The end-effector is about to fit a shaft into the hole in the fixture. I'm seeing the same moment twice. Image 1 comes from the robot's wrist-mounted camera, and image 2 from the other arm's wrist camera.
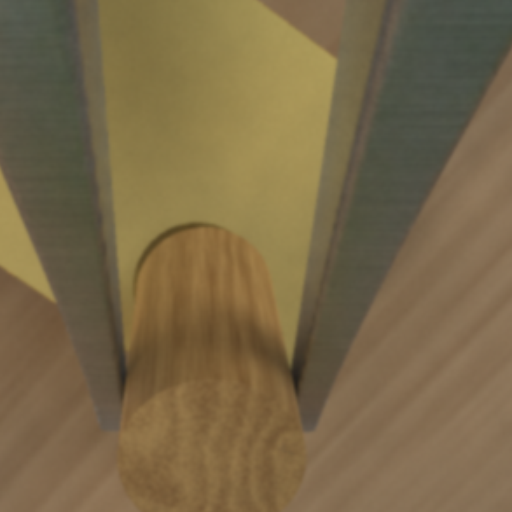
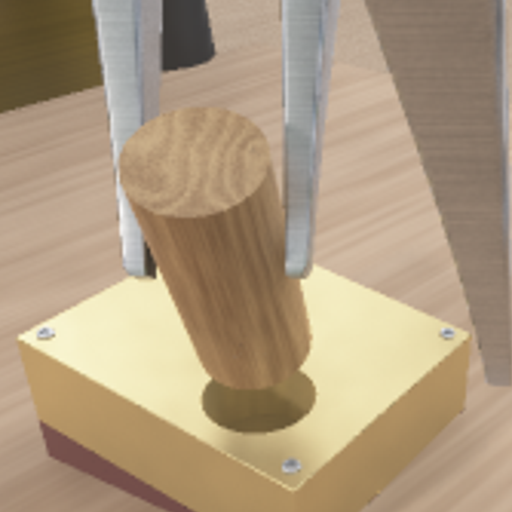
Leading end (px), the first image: (204, 292)
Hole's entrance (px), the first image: (197, 287)
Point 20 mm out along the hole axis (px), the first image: (204, 291)
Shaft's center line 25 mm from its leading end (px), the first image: (206, 344)
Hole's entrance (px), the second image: (259, 395)
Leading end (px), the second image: (255, 340)
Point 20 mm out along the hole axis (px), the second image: (254, 336)
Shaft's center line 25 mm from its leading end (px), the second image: (235, 283)
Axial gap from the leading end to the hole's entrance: 18.8 mm
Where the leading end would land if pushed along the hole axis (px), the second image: (259, 396)
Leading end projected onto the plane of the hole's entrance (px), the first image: (197, 289)
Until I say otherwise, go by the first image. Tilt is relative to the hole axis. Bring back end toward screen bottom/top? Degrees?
Toward screen top, 21°
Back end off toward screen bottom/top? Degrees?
Toward screen bottom, 21°
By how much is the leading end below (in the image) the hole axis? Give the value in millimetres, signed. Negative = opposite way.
0.3
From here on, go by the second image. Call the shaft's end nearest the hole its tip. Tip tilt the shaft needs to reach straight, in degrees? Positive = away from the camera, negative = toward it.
-20°
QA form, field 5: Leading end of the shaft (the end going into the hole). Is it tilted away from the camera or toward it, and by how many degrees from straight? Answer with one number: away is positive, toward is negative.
20°
